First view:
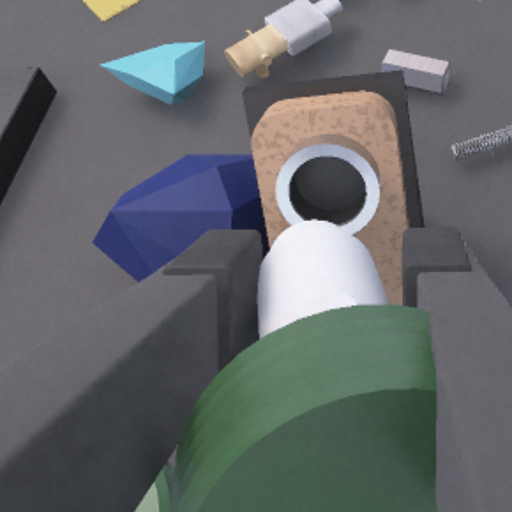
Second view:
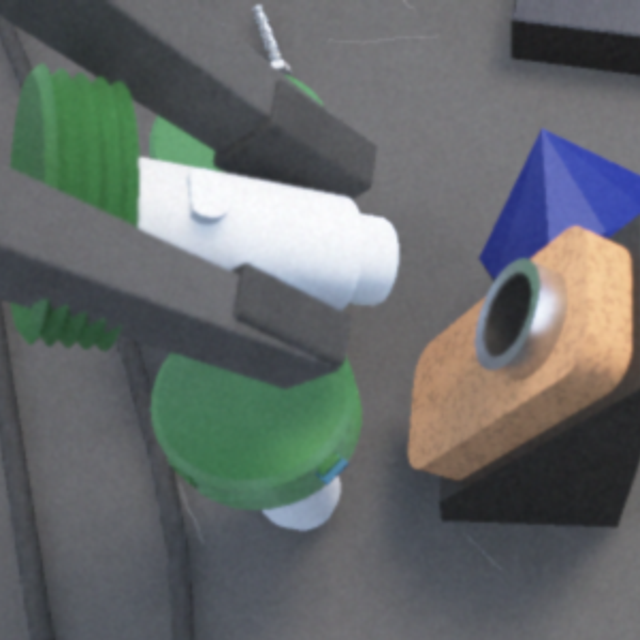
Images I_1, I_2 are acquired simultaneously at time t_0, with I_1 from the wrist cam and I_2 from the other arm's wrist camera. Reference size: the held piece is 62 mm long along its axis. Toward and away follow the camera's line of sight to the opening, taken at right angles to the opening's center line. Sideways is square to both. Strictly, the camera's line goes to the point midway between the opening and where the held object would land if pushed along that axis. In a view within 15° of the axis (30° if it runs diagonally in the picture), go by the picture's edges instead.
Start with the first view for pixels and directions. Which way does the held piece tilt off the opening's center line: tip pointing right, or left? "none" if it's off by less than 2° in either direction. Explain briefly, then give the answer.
Tip at (311, 257)
50 mm back along its center line: (354, 456)
If it were straight, that would be at (260, 463)
The difference has a component of 89.8 px right
At about 7.99 px/mm, that's 89.8 / 7.99 = 11.2 mm
Its back end leans asin(11.2 / 50) = 13° that way, so its tip points left
Answer: Left

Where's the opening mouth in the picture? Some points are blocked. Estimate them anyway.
(327, 192)

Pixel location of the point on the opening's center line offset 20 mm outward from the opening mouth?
(317, 233)

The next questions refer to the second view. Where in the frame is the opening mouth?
(506, 314)

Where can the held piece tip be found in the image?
(379, 263)

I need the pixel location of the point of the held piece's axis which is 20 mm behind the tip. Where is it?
(280, 247)

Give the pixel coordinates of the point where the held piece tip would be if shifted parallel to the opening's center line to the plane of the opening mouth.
(506, 314)

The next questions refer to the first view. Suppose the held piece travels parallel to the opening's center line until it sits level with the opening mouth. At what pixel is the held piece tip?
(327, 192)
